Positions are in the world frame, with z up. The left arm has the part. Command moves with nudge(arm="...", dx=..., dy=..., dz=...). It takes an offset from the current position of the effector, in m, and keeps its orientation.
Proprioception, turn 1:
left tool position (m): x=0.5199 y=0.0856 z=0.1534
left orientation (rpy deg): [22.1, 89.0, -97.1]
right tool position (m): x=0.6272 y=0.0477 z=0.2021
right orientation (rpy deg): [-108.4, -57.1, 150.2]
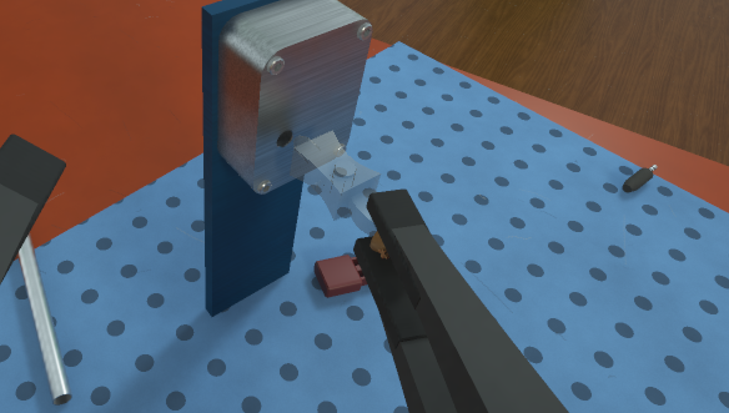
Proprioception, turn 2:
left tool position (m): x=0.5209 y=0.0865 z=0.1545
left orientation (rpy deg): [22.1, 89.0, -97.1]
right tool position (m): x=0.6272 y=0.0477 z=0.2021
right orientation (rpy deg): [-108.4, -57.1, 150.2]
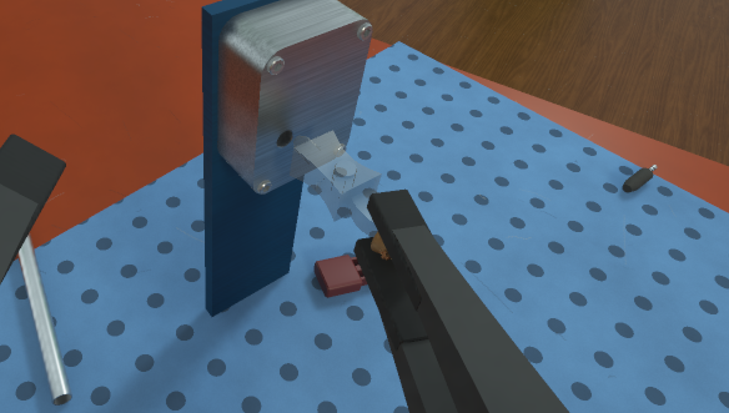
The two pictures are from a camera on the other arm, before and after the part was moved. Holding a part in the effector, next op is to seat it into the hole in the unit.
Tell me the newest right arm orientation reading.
[-108.4, -57.1, 150.2]

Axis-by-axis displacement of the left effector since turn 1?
x=0.0010 y=0.0009 z=0.0011

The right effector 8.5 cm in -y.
nudge(arm="right", dx=0.0000, dy=-0.0850, dz=0.0000)
